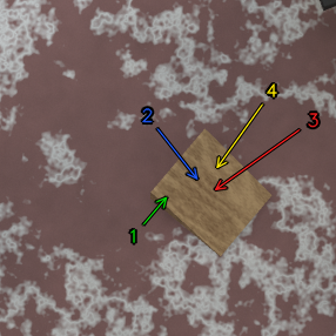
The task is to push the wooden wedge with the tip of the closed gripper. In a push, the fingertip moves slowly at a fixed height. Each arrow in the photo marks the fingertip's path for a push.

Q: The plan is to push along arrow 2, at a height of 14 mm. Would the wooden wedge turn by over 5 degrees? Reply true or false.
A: false
